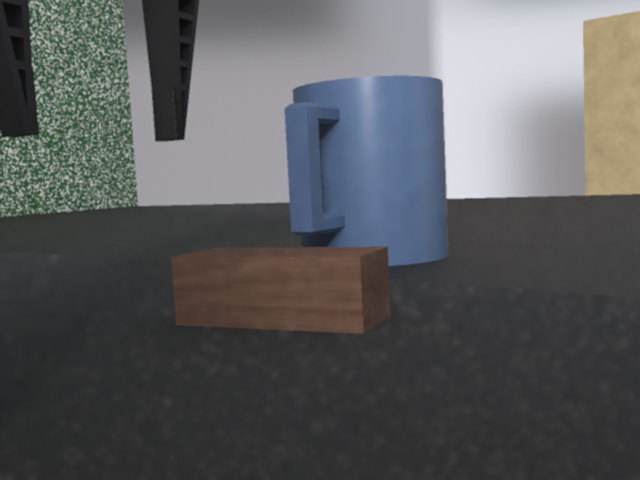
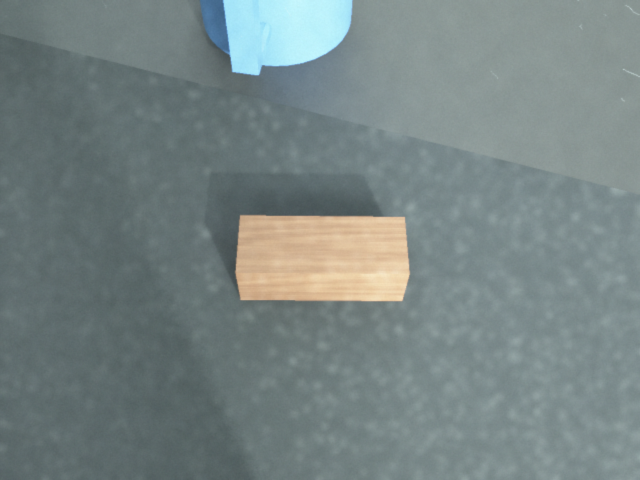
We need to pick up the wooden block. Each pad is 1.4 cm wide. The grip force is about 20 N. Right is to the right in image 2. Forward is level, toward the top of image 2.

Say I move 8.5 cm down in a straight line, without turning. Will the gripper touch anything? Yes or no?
Yes
